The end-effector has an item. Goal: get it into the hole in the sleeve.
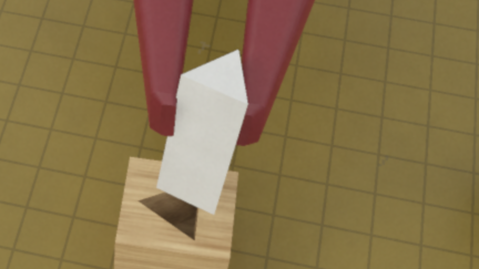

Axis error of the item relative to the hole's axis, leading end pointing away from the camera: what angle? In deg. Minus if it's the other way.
-5

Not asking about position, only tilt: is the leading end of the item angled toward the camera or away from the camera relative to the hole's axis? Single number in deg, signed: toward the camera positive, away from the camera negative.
+5

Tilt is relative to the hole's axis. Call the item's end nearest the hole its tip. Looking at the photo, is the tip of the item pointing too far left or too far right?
It's pointing too far left.

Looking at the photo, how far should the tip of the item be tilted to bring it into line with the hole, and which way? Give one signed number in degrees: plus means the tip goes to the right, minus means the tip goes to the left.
3°

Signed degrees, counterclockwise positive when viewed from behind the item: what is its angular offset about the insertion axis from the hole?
+11

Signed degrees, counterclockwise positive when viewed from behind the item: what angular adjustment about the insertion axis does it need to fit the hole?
-11

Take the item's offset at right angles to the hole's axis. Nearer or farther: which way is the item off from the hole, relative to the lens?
Farther

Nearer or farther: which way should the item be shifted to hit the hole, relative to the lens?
Nearer

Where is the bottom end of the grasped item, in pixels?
(192,188)

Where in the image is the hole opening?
(178,206)

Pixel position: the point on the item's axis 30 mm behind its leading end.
(218,92)

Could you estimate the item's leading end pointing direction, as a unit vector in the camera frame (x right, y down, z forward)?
[-0.08, 0.63, 0.77]

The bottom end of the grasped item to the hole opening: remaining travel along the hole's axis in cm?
0.7 cm

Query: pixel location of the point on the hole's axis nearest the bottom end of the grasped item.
(180,189)

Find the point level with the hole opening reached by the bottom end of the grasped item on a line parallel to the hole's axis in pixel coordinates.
(189,205)
